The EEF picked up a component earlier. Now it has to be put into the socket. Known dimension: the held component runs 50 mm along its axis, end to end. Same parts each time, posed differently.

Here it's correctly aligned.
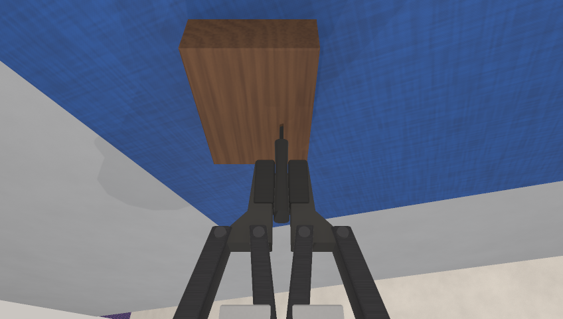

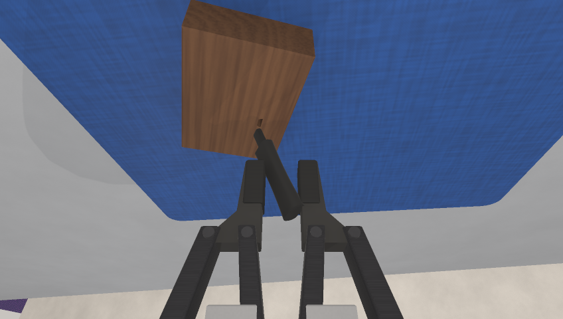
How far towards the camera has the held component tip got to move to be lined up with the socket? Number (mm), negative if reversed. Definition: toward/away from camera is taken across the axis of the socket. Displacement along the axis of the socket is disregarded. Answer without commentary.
-4
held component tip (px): [256, 131]
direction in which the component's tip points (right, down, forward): [-0.37, -0.75, 0.55]

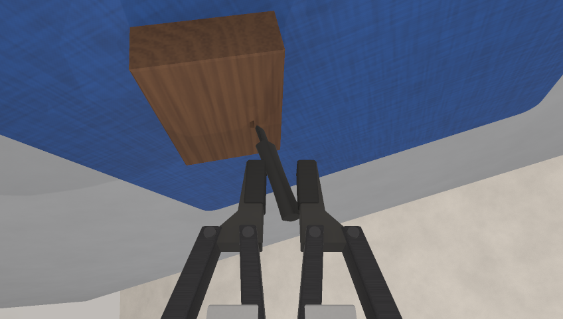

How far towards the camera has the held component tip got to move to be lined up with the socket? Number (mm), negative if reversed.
1
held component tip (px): [258, 127]
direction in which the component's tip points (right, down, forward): [-0.33, -0.83, 0.44]

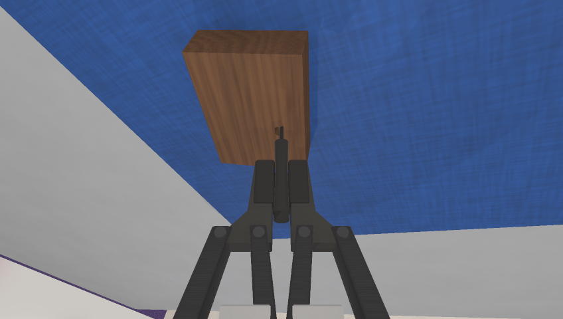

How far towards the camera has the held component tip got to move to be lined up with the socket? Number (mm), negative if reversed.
-9
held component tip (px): [281, 129]
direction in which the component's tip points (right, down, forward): [0.00, -0.81, 0.59]

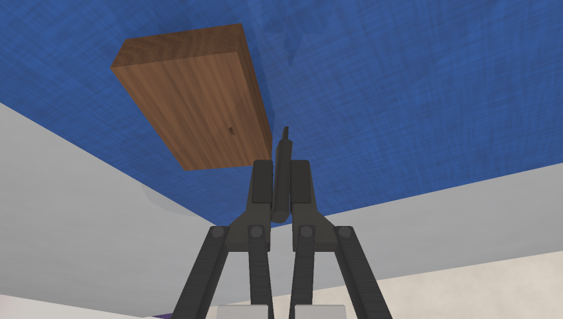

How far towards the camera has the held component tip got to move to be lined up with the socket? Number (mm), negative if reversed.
-8
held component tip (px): [285, 129]
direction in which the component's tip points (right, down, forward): [0.05, -0.81, 0.59]

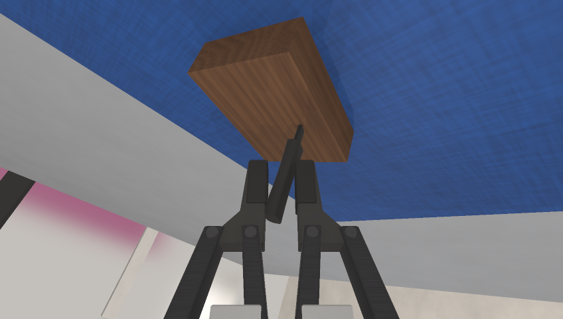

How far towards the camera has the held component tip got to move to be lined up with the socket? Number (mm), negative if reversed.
-3
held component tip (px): [301, 127]
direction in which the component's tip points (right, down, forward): [0.29, -0.84, 0.45]
